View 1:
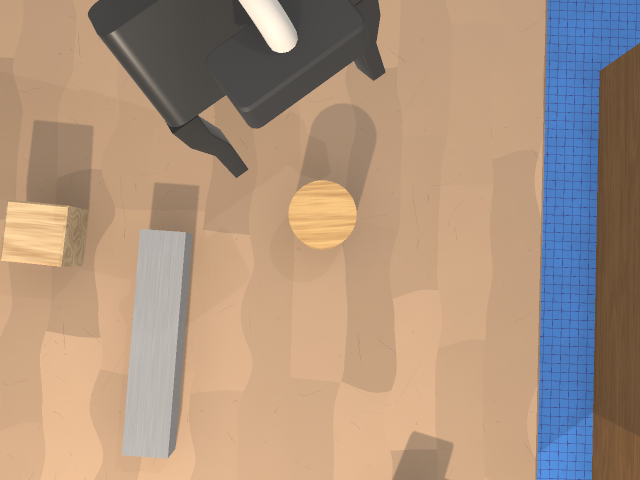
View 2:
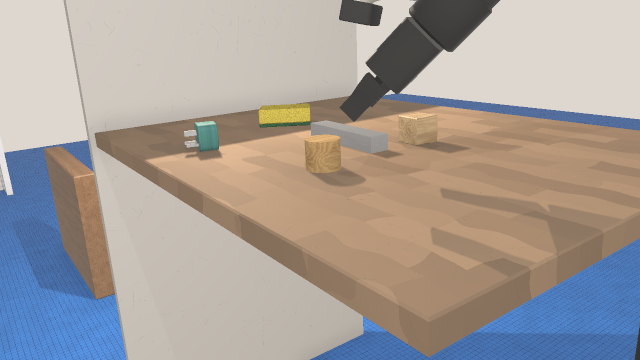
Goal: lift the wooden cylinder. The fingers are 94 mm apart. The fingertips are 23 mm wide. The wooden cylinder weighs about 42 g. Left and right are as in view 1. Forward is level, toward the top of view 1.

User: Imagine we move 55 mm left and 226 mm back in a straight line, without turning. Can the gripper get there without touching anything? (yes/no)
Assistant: yes
